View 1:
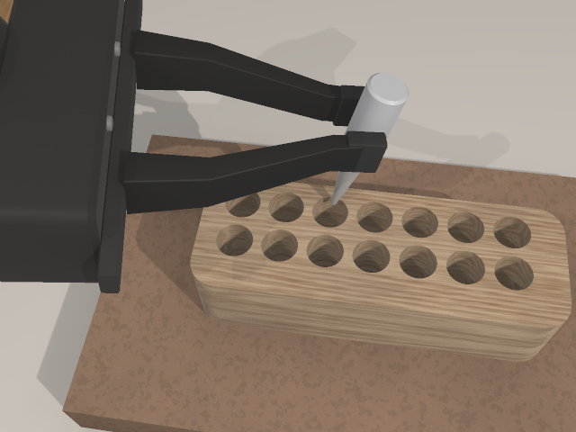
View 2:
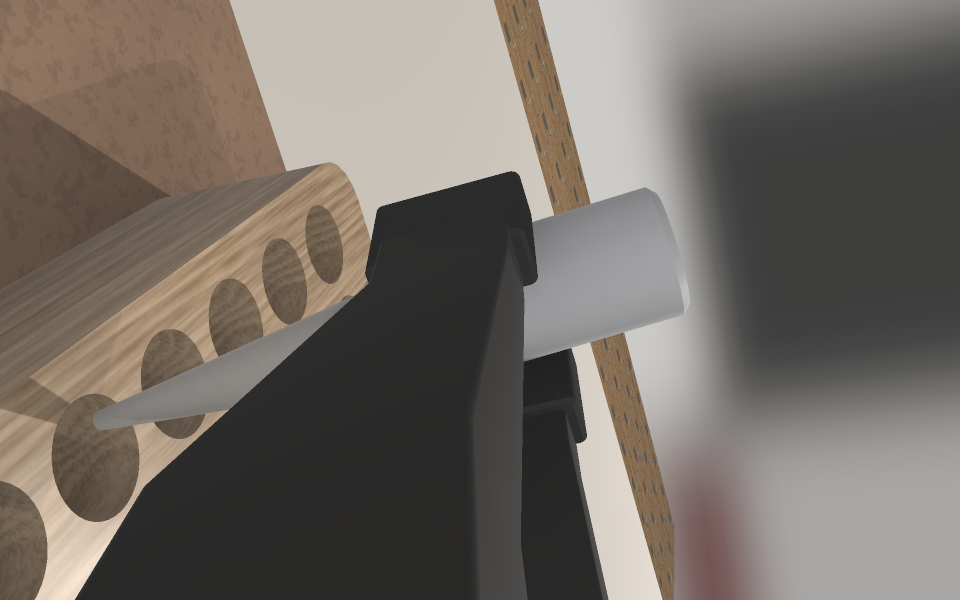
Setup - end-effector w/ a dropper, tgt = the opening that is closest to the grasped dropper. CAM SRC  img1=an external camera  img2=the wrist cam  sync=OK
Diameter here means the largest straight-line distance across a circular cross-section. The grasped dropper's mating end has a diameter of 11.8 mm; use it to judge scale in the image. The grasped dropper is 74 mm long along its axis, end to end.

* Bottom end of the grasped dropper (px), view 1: (333, 202)
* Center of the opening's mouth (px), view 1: (330, 212)
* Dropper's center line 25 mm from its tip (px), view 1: (349, 169)
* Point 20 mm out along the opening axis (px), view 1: (331, 186)
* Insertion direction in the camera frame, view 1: [0.03, 0.53, 0.85]
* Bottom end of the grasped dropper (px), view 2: (98, 421)
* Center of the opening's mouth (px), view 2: (98, 457)
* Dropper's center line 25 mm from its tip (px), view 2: (284, 365)
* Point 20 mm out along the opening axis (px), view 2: (236, 439)
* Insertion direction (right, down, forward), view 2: [-0.94, 0.15, 0.29]
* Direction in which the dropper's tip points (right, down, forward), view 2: [-0.95, 0.29, 0.11]
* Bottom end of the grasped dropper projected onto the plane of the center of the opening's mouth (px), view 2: (89, 422)
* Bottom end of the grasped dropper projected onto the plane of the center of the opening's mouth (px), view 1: (333, 204)

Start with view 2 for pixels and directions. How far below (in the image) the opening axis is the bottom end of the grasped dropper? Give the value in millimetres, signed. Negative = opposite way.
-4

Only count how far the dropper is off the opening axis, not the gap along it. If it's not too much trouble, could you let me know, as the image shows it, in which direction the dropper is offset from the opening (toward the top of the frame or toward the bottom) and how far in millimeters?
Toward the top of the frame, 4 mm

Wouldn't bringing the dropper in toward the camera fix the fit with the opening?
No

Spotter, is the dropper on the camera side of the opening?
Yes

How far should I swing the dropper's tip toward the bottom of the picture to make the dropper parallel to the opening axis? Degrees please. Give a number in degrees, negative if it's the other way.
-9

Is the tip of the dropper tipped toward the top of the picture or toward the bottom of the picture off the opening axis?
Down

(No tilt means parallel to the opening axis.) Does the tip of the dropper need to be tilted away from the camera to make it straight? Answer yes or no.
yes

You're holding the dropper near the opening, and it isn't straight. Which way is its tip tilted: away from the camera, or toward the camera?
toward

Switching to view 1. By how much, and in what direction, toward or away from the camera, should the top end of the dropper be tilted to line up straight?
3° toward the camera

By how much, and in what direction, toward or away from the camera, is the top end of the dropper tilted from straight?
3° away from the camera

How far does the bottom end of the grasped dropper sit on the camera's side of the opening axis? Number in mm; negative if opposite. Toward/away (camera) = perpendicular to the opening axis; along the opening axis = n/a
-4

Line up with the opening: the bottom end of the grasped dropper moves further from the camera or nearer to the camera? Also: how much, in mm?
4 mm nearer
